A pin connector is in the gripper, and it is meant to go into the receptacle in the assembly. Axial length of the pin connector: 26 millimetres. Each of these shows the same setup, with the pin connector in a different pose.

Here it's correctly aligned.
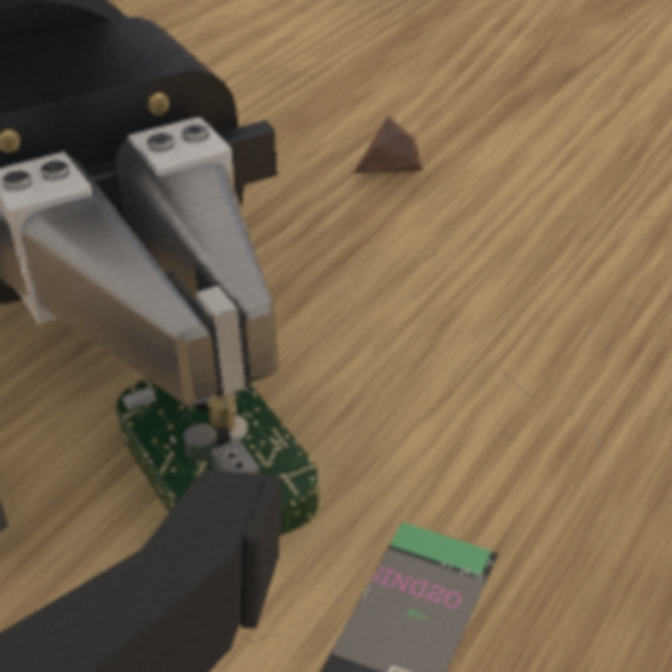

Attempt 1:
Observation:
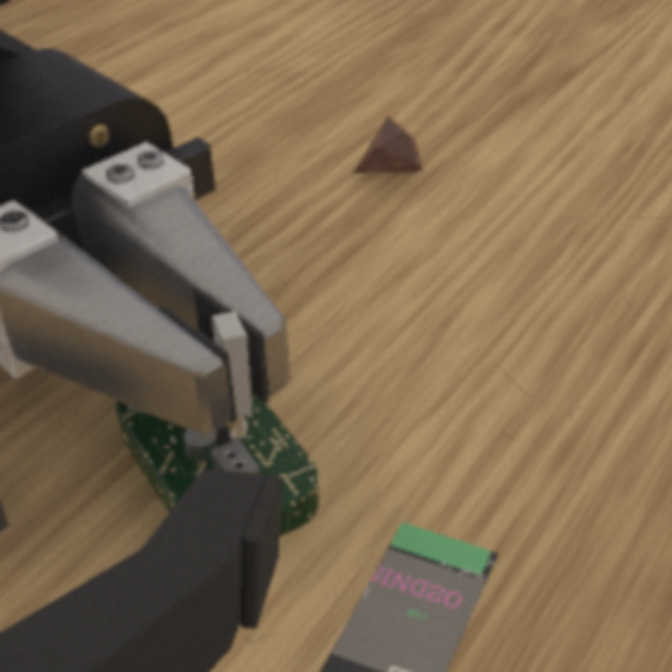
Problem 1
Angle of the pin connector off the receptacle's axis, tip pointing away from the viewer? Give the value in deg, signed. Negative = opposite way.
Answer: -2.0
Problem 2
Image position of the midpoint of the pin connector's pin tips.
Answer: (238, 430)
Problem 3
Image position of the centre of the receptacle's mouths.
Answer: (235, 459)
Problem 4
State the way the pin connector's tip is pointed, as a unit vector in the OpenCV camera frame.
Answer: [-0.02, 0.77, 0.64]

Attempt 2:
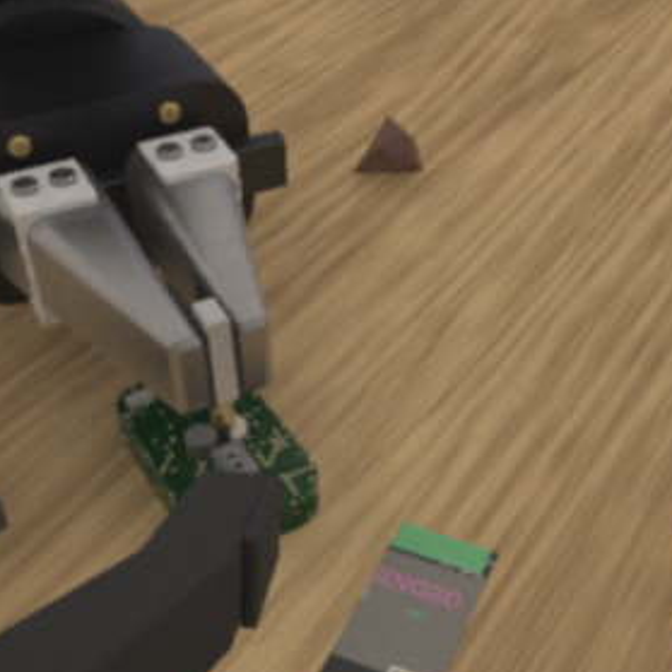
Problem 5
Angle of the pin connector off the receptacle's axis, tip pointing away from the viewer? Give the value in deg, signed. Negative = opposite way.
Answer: -1.3
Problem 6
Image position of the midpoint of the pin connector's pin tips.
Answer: (224, 416)
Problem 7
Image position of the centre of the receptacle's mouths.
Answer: (235, 459)
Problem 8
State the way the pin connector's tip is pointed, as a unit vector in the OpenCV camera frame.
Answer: [0.01, 0.76, 0.65]

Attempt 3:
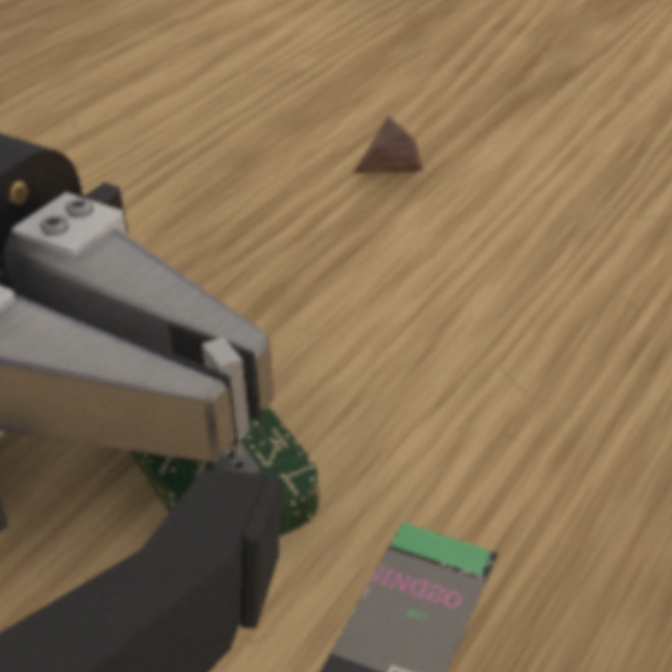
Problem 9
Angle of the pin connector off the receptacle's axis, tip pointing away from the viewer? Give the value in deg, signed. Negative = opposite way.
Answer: 0.0
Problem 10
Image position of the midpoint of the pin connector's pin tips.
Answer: (233, 448)
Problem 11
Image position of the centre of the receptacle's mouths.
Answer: (235, 459)
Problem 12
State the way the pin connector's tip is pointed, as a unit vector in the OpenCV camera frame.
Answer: [0.00, 0.74, 0.67]

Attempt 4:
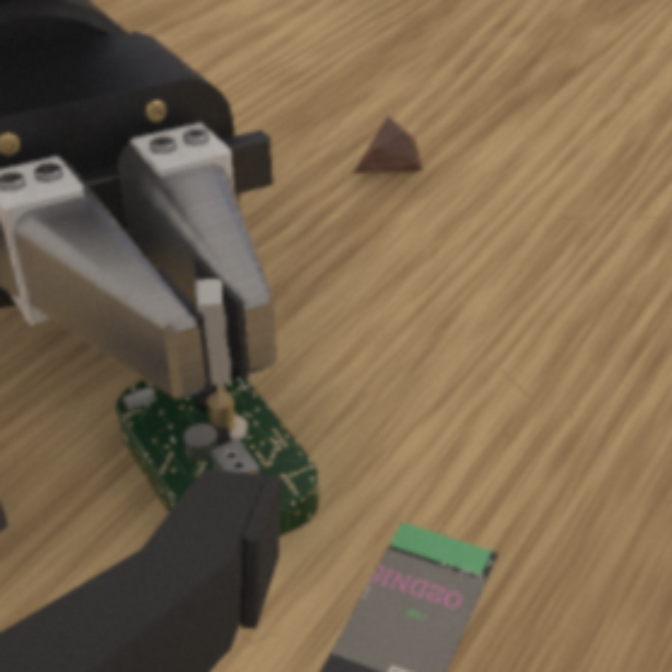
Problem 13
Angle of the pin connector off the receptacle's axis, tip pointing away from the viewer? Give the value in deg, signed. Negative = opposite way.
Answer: 0.0
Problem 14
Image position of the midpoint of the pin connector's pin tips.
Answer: (222, 397)
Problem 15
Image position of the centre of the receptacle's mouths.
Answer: (235, 459)
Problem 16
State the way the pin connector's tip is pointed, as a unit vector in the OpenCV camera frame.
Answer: [-0.01, 0.75, 0.67]

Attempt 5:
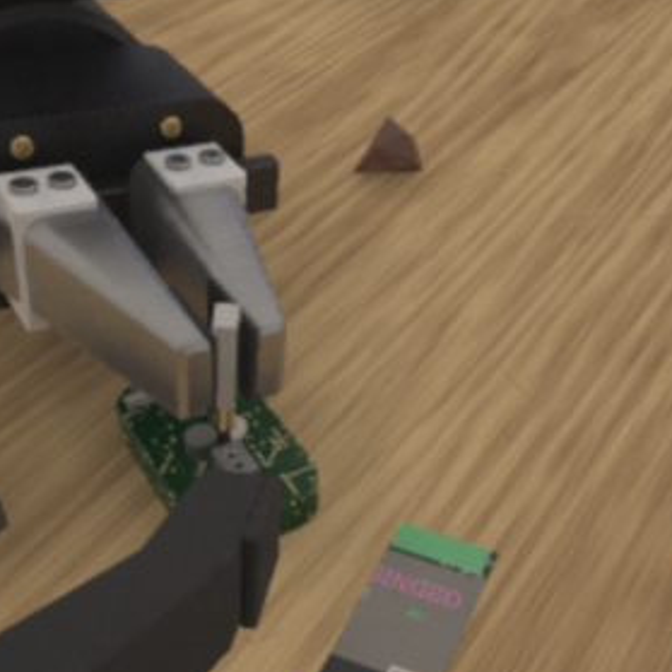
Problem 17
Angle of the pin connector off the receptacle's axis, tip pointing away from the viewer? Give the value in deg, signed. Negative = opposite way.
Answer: -2.6
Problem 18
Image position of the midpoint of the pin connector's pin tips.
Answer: (223, 423)
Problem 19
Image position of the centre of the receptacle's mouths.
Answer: (235, 459)
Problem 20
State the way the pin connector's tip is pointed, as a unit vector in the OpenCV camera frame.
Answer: [-0.11, 0.78, 0.61]

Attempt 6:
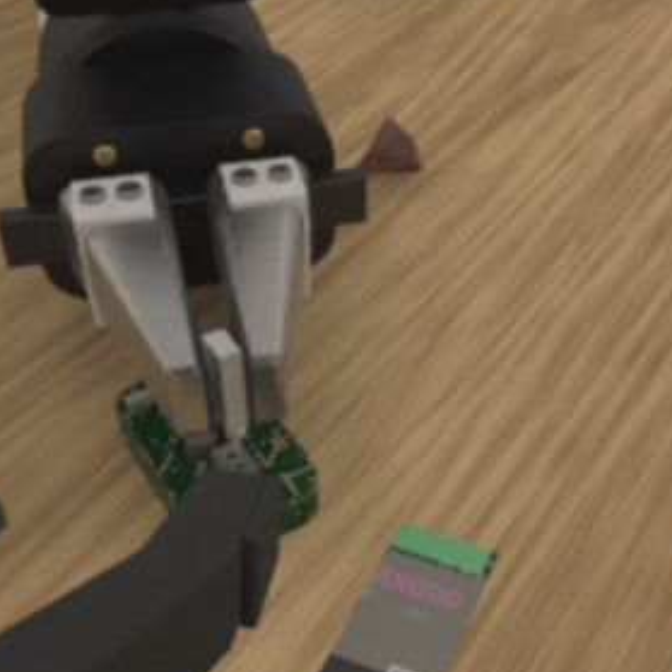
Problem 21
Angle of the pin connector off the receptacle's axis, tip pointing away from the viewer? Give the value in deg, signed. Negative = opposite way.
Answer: 0.0
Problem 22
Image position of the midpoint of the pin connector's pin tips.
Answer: (233, 442)
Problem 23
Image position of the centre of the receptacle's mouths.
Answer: (235, 459)
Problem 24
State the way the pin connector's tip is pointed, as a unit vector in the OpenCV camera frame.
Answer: [-0.01, 0.75, 0.67]

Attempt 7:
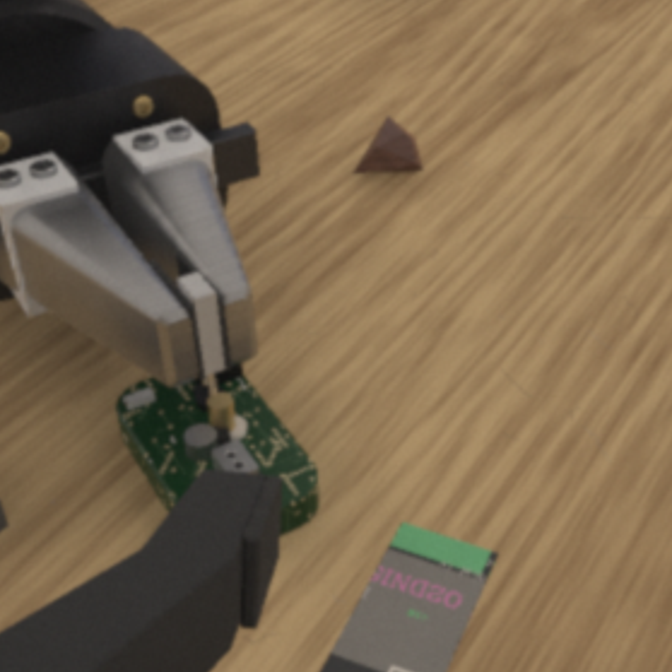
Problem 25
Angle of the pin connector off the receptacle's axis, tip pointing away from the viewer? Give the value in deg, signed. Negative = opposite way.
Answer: 0.0
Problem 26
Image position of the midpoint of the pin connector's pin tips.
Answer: (209, 387)
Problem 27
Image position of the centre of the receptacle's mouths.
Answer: (235, 459)
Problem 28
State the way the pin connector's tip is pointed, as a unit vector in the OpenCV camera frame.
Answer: [-0.01, 0.75, 0.67]
